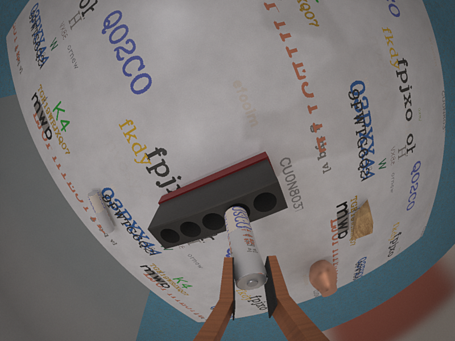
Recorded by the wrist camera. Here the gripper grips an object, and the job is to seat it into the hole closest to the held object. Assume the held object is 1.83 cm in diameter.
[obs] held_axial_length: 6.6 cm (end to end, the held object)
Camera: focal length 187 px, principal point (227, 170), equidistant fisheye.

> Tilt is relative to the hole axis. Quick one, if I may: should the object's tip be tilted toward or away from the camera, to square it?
Toward

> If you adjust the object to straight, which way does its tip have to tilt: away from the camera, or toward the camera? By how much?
Toward the camera, 1.7 degrees

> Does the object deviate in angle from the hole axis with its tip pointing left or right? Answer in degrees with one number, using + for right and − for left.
-6.3

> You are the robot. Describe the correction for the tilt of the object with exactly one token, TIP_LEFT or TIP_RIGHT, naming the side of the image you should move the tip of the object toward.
TIP_RIGHT
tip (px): (235, 215)
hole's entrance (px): (238, 212)
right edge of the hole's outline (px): (250, 211)
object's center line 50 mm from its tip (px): (247, 262)
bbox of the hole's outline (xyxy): [226, 203, 250, 221]
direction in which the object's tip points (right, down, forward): [-0.11, -0.38, 0.92]
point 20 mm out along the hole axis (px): (239, 229)
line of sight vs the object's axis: 37.1 degrees
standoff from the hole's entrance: 3 mm
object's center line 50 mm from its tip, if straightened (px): (238, 265)
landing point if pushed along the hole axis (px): (235, 213)
